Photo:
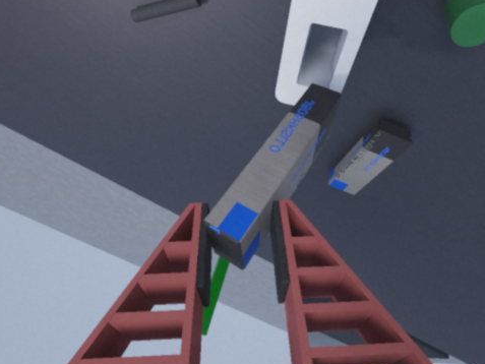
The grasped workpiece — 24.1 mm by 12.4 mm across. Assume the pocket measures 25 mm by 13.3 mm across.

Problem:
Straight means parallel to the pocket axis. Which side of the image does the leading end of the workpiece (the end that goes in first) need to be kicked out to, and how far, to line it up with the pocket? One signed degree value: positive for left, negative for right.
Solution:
17.8°
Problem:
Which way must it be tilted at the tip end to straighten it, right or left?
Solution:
left
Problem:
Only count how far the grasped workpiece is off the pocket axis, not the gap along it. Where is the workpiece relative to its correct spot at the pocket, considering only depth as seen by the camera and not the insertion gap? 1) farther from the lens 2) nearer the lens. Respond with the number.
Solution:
1
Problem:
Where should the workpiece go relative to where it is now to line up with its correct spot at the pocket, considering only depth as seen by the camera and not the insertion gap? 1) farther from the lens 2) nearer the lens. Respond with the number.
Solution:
2
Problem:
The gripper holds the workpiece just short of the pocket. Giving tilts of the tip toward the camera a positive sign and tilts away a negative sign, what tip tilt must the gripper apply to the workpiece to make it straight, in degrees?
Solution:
-3.5°
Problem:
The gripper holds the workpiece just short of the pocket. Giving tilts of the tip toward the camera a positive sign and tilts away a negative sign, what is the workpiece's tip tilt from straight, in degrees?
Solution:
+3.5°
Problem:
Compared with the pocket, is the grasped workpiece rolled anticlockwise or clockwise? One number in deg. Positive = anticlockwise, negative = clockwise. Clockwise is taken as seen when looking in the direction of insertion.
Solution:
4.8
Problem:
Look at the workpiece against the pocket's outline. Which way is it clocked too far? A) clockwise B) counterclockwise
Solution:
B
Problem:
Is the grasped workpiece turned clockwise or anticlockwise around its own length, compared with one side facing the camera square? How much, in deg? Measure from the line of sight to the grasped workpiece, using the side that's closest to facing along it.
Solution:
anticlockwise, 16.9 deg
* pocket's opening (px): (319, 59)
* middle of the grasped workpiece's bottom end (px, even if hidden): (321, 110)
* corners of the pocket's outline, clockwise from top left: (310, 22), (349, 30), (327, 91), (295, 84)
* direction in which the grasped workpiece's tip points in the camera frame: [0.54, -0.70, 0.47]
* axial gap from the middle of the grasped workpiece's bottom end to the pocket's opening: 6 mm
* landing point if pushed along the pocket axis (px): (323, 102)
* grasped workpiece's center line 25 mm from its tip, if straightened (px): (313, 154)
